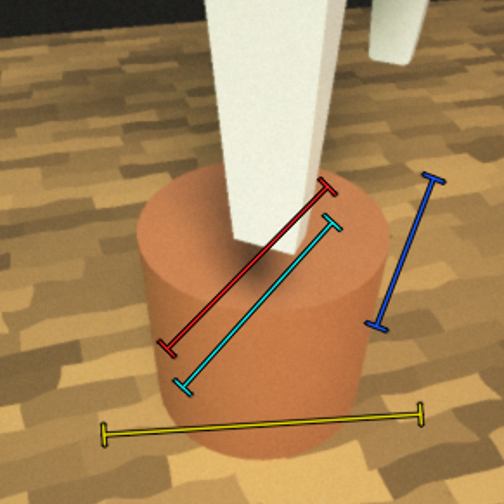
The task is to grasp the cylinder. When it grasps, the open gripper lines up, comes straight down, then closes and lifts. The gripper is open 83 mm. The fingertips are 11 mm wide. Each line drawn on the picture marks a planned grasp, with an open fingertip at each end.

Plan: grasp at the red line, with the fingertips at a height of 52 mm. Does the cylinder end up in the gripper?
Yes
